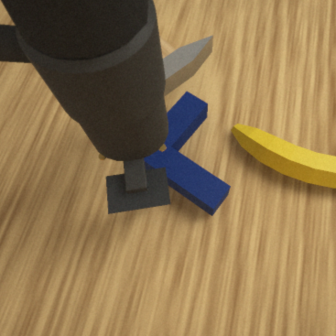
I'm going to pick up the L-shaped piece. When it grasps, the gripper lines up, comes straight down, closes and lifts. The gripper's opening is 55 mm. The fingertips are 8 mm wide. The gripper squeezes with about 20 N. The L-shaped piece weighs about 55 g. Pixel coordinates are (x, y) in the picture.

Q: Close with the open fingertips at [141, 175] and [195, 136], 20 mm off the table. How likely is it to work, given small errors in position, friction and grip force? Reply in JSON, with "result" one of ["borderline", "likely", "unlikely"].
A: {"result": "borderline"}
